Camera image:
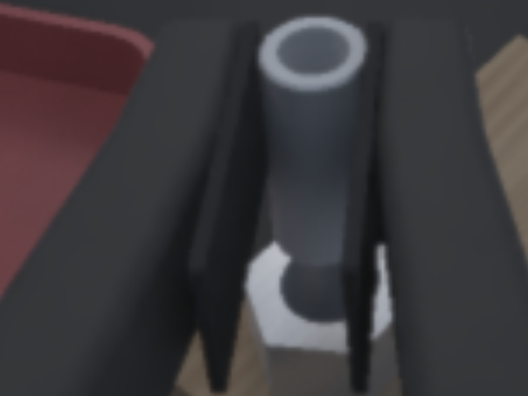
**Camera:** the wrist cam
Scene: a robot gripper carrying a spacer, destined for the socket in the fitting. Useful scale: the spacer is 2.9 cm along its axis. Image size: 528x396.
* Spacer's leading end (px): [322, 225]
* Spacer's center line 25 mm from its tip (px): [315, 77]
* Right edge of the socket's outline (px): [380, 273]
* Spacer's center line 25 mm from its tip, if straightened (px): [308, 77]

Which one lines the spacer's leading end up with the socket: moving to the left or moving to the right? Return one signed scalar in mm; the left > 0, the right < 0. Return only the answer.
0

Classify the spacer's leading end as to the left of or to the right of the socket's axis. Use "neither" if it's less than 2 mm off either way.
neither

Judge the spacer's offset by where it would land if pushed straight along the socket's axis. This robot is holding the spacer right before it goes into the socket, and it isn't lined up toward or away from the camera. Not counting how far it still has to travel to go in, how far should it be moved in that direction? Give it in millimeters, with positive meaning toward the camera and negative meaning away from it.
-2 mm

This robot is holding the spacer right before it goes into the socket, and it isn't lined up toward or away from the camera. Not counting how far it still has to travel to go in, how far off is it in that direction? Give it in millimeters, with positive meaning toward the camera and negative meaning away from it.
+2 mm
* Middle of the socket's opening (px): [330, 281]
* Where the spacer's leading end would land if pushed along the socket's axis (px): [329, 290]

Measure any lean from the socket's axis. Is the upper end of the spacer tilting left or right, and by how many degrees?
Right, 2 degrees

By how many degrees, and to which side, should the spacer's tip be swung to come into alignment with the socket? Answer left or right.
2 degrees, right
